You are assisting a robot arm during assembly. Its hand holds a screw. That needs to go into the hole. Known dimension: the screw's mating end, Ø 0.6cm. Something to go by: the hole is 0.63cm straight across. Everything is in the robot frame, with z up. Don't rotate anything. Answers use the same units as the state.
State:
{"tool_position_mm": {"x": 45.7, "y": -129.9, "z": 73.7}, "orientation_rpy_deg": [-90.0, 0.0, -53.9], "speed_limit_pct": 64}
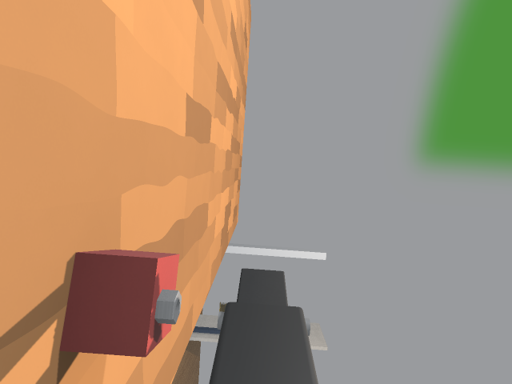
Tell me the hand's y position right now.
-129.9 mm

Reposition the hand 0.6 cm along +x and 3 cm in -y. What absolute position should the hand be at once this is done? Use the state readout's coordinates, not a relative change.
{"x": 51.7, "y": -159.9, "z": 73.7}

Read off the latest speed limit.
64%
